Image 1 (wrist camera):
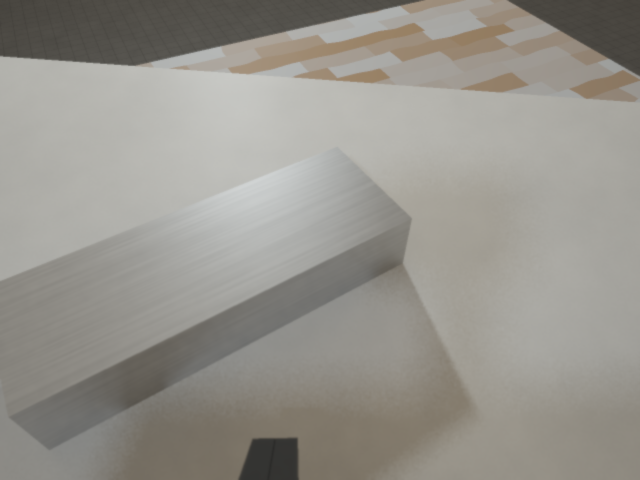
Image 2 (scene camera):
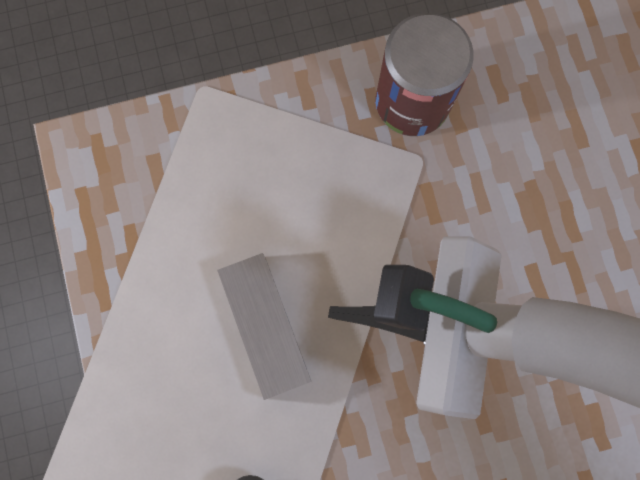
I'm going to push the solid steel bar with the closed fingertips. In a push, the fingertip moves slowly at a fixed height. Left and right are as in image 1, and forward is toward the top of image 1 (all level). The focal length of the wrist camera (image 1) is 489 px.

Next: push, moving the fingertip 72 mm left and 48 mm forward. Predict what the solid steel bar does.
It slides, and turns clockwise by about 30° (seen from above).
